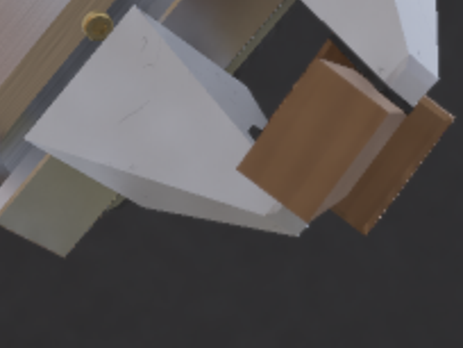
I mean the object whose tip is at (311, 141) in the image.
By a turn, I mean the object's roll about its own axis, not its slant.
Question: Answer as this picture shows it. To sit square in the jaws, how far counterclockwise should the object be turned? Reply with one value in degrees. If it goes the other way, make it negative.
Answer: -5
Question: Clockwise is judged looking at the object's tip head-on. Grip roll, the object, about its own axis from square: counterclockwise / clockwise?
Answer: counterclockwise
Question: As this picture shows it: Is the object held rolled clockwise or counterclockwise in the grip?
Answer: counterclockwise
